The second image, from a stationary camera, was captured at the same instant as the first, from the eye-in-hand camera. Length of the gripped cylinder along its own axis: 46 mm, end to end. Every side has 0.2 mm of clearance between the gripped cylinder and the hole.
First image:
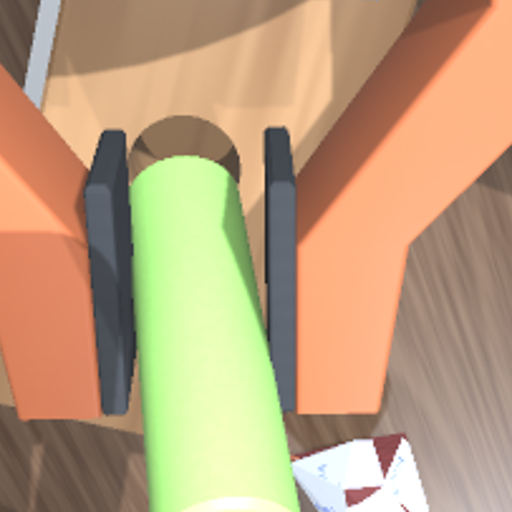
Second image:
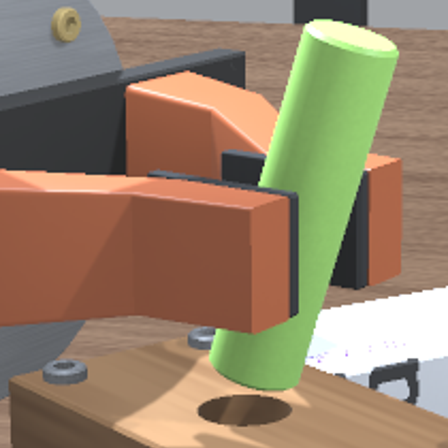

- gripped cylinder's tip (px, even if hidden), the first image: [182, 199]
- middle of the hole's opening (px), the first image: [184, 169]
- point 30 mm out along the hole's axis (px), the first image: [171, 290]
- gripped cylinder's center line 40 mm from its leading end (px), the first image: [222, 494]
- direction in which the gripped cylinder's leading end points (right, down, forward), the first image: [-0.13, -0.68, 0.72]
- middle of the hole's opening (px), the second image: [244, 410]
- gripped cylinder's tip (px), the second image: [252, 372]
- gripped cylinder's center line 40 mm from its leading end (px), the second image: [340, 79]
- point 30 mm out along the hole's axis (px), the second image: [242, 182]
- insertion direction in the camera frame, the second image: [0.00, 0.97, 0.25]
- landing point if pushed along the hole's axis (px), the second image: [253, 412]
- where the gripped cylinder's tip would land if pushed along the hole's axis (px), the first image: [184, 181]
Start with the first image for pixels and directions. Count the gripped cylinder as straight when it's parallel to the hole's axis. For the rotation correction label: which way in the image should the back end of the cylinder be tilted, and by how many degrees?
Left, 8°
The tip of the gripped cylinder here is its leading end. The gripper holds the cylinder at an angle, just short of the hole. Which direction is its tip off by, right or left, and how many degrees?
Left, 8 degrees
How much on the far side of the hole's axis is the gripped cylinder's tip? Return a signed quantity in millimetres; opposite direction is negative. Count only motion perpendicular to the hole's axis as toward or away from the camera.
1.4
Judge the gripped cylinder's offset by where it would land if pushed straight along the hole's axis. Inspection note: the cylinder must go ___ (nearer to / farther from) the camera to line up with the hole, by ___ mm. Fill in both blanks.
Nearer to, 1.4 mm
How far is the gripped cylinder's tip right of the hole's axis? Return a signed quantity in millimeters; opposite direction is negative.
0.2
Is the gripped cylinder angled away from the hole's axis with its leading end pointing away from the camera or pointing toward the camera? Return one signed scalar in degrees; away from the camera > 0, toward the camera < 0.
-15
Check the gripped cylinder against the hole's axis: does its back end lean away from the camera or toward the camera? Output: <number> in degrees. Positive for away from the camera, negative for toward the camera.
15
